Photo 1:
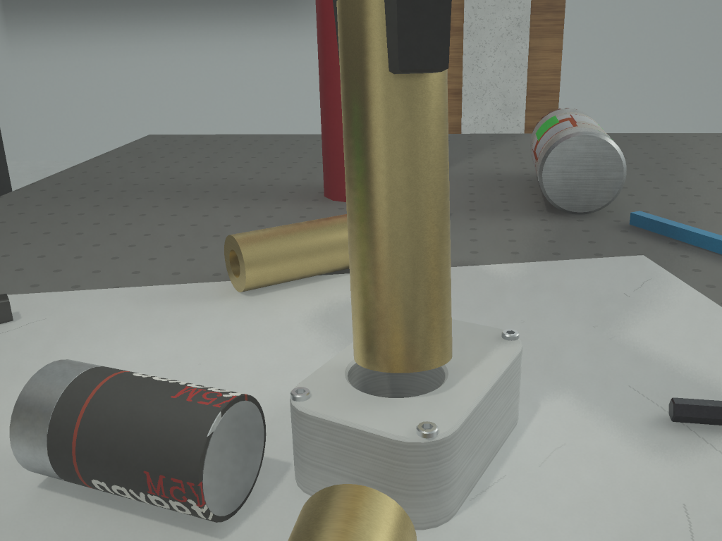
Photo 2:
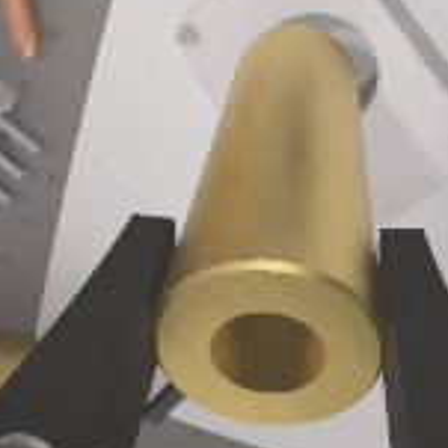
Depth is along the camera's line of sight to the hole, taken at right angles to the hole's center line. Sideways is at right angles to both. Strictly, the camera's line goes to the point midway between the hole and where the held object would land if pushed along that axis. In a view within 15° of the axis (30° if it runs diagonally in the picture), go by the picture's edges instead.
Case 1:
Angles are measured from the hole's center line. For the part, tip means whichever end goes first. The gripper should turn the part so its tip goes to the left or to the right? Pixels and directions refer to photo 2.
So the tip goes to the right.

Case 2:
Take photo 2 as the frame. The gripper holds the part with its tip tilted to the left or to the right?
The tip is tilted to the left.

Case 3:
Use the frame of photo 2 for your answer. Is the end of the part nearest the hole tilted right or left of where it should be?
left

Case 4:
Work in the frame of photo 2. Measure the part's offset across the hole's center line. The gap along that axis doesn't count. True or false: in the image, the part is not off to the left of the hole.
False

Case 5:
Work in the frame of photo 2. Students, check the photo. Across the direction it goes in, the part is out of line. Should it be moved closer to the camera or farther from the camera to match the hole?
Closer

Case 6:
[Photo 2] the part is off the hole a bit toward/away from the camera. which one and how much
away, 1.8 mm
